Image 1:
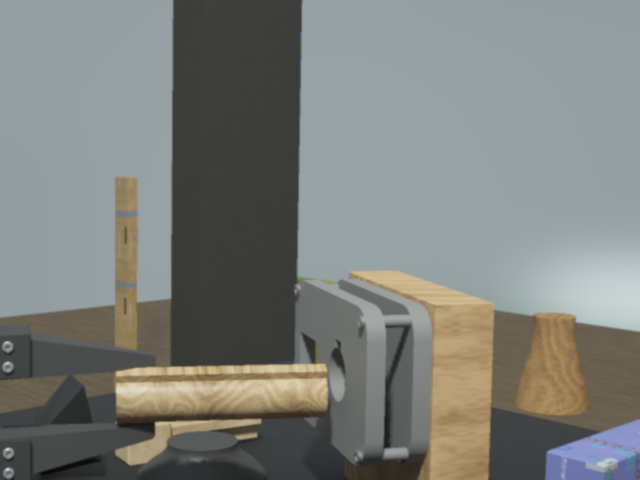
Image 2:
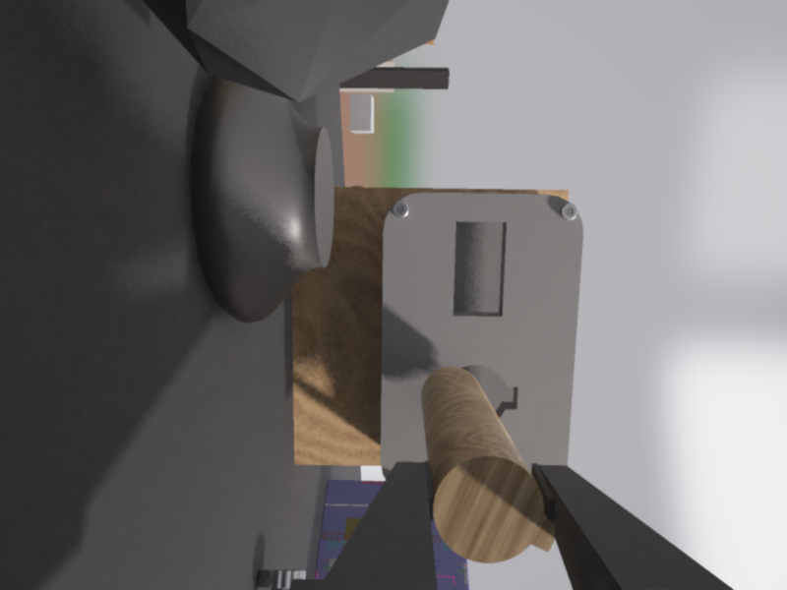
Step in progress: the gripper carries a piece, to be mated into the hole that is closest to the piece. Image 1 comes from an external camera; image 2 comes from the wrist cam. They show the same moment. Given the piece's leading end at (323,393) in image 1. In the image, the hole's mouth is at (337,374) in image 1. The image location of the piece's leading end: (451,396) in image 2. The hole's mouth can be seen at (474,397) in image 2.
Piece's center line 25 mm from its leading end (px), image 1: (264,394)
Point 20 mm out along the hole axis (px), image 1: (291,376)
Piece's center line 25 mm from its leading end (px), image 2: (458,417)
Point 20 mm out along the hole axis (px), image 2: (482,419)
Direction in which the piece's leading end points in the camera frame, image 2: [0.02, -0.06, 1.00]
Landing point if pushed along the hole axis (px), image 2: (450,391)
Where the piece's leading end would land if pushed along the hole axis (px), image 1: (335,392)
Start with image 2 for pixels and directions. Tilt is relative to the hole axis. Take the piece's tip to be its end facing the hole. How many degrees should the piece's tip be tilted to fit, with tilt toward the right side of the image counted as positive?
1.7°
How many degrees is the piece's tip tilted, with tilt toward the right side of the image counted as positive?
-1.7°
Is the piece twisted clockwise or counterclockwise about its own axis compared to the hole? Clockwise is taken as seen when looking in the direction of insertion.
Clockwise
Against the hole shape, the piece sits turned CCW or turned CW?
CW
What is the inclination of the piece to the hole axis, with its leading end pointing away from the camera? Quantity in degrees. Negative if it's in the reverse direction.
5.8
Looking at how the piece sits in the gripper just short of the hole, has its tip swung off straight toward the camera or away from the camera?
Its tip has swung 5.8° away from the camera.
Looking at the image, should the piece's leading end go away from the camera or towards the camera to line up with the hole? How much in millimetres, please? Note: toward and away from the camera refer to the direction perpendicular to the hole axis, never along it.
4 mm away
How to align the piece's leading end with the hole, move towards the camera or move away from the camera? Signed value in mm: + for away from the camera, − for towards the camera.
4
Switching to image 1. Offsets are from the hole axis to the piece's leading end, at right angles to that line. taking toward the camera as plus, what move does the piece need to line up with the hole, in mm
+4 mm
